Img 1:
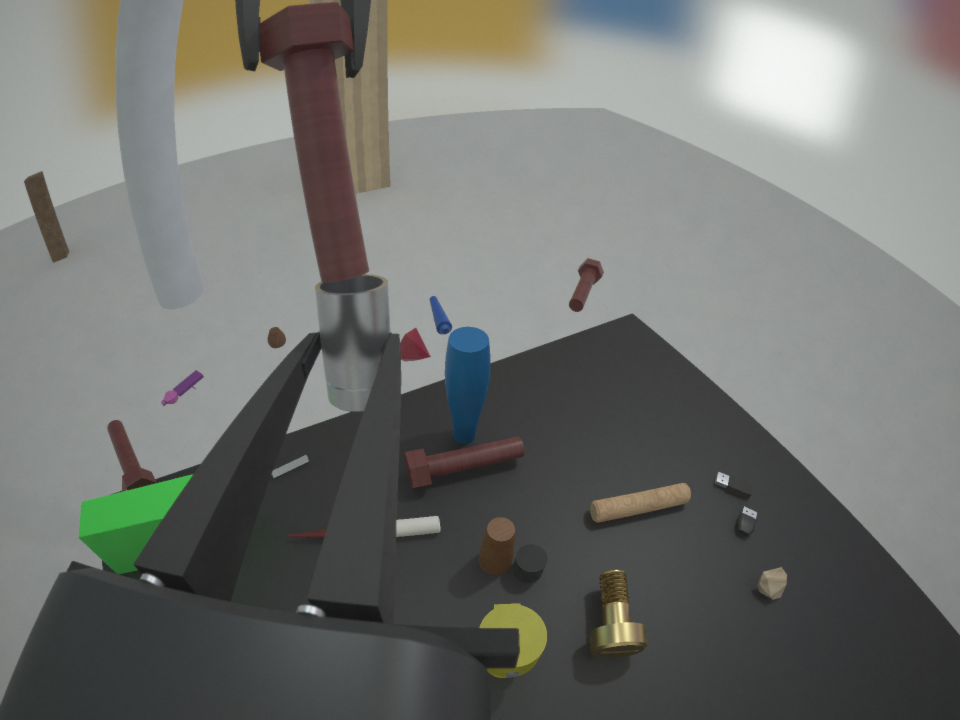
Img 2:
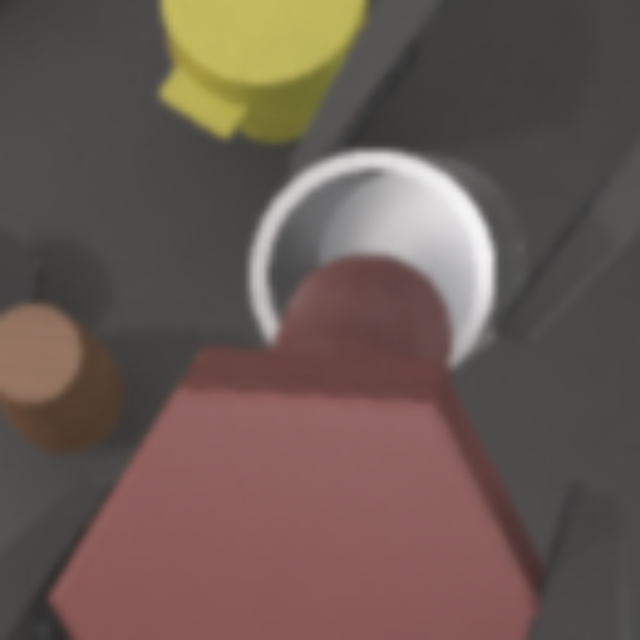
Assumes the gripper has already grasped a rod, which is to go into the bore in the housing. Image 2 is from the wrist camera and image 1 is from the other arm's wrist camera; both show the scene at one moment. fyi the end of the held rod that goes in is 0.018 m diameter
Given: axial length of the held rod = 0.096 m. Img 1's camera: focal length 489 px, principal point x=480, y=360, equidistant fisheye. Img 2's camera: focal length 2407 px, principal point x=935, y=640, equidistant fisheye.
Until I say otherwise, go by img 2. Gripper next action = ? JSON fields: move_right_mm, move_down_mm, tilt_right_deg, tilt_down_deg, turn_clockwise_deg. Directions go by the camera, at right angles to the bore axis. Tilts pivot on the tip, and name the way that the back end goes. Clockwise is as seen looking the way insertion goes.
{"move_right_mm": 0.3, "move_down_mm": -6.4, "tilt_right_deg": -5, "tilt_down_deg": -7, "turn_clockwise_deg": 0}
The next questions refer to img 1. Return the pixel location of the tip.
x=345, y=275
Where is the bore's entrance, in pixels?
x=351, y=283
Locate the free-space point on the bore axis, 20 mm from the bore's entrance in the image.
x=348, y=227
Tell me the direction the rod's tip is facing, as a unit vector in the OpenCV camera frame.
[0.13, 0.92, 0.38]
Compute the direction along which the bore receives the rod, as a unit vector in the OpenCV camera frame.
[-0.02, 0.90, 0.43]
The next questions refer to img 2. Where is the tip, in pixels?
x=367, y=337
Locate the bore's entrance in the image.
x=371, y=275
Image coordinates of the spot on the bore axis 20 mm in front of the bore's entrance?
x=341, y=284
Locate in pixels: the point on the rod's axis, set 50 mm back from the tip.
x=338, y=448
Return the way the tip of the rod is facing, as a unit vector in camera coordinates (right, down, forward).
[-0.18, -0.31, 0.93]
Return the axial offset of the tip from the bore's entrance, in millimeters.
1.6 mm
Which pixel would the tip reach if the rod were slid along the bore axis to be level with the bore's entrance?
x=369, y=336
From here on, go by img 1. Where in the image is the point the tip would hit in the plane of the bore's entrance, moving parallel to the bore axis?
x=345, y=279
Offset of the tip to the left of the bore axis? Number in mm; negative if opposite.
2.0
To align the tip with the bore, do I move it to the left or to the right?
right
